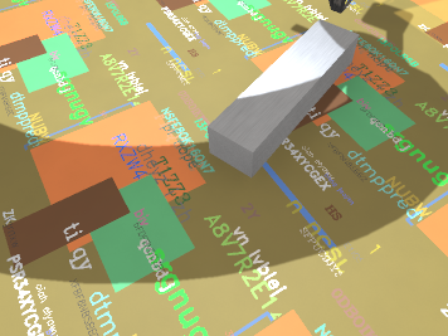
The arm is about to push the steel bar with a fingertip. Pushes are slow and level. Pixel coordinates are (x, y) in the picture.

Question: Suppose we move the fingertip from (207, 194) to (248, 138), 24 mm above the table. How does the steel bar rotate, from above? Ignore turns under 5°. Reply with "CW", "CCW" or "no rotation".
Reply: no rotation
